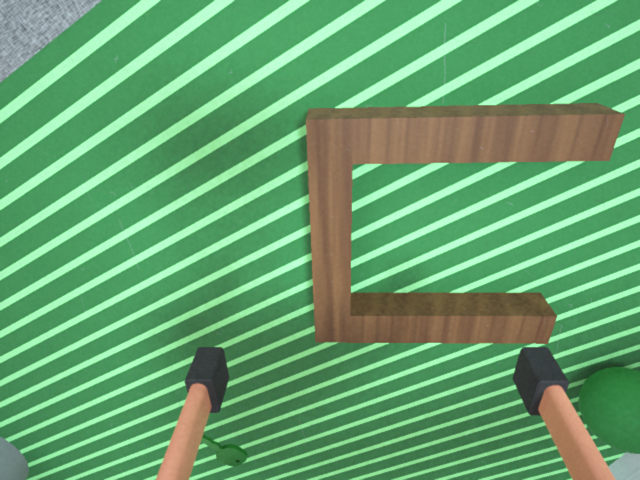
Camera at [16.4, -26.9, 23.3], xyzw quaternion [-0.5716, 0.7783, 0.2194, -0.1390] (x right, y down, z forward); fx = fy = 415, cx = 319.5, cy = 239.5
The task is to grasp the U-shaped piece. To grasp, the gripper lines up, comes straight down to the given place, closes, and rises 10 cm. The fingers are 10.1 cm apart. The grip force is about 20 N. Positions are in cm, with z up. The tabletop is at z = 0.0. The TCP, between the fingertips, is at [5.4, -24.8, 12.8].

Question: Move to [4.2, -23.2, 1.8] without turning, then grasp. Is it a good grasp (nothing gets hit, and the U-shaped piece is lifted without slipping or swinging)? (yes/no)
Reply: yes

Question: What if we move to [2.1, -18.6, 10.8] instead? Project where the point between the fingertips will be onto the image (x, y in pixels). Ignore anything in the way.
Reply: [252, 407]

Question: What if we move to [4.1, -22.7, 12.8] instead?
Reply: [324, 399]

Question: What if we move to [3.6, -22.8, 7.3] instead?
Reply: [330, 312]

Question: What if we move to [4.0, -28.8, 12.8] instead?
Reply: [491, 369]
